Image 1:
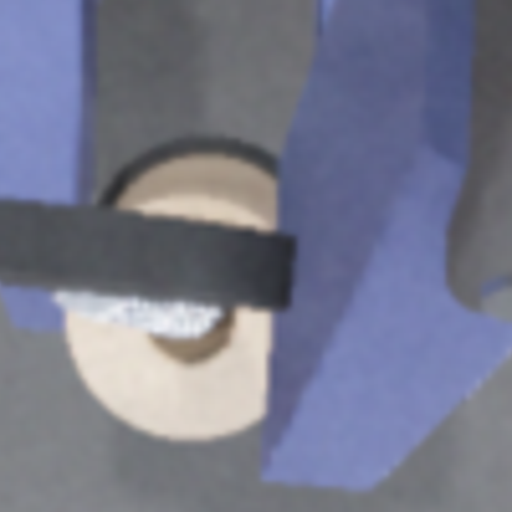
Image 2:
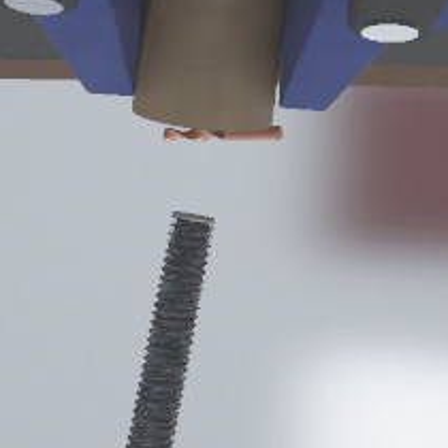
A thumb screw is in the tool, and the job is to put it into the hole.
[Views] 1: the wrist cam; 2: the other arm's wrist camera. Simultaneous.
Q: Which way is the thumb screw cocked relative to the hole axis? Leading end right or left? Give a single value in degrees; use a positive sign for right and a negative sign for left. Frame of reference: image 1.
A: 5
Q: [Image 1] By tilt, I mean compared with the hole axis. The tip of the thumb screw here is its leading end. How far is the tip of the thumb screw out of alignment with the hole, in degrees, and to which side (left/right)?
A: 5 degrees, right
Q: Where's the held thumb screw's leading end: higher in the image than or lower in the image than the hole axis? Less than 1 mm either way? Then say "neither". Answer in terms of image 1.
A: higher
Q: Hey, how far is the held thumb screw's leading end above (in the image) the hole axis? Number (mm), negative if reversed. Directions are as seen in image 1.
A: 4.1
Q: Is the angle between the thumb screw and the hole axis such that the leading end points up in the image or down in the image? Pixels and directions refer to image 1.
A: down
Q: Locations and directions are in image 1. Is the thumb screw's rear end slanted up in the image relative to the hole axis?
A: yes
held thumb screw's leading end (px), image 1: (185, 293)
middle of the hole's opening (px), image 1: (189, 319)
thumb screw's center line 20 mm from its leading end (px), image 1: (137, 276)
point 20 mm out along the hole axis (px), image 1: (171, 378)
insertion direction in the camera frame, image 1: [0.07, -0.27, 0.96]
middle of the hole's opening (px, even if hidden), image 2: (202, 116)
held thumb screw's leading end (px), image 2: (194, 215)
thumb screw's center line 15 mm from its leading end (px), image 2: (171, 332)
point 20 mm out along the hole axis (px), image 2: (186, 263)
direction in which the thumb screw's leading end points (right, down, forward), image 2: [0.19, -0.98, 0.04]
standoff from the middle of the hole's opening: 12.0 mm
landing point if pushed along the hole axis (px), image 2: (204, 122)
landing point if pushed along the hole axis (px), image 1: (194, 263)
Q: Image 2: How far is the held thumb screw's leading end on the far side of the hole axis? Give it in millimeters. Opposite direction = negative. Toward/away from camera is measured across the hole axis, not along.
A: -4.1
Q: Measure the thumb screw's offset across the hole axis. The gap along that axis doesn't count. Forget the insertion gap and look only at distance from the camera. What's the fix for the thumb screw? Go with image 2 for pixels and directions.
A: Move it away from the camera.
